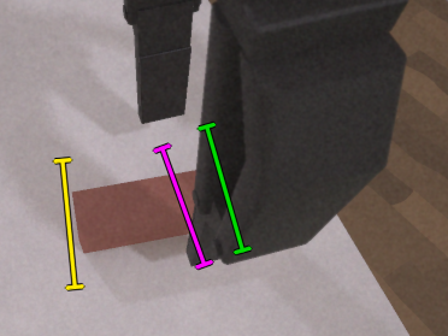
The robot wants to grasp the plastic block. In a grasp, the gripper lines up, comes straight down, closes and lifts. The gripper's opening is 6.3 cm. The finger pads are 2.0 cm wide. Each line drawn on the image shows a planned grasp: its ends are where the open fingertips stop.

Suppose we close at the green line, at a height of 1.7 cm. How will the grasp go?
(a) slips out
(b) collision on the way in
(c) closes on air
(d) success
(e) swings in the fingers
c
